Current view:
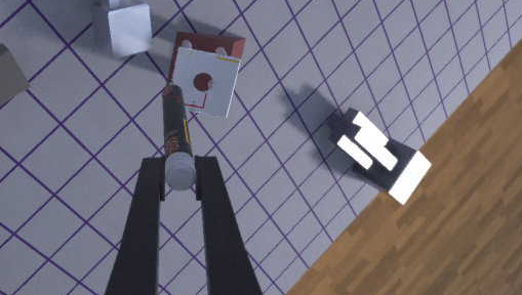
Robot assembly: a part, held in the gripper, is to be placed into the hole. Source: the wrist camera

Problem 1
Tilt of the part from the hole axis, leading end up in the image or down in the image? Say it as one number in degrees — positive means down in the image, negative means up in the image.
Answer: -1

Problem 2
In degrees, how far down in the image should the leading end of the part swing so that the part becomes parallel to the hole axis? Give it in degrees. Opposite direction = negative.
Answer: 1

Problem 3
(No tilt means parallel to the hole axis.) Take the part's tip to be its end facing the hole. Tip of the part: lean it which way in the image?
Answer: Right

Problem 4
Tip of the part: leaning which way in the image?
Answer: Left

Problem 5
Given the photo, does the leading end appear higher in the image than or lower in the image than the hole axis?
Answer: Higher

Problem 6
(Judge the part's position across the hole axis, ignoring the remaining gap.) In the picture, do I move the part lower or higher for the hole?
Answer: Move it lower in the picture.

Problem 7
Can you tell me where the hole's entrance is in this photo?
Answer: (203,82)

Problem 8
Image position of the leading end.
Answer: (171,81)

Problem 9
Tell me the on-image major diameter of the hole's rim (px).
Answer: 20

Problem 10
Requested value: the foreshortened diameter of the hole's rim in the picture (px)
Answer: 19

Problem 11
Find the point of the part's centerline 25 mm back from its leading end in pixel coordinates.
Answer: (172,97)

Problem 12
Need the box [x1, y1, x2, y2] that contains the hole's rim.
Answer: [193, 73, 213, 92]

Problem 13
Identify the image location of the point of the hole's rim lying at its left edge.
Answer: (193,82)

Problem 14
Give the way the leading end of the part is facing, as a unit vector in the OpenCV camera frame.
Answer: [-0.03, -0.33, 0.94]

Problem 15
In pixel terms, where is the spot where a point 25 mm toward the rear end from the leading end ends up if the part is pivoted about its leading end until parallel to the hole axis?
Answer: (170,96)

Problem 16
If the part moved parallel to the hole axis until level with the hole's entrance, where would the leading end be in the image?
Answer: (171,79)
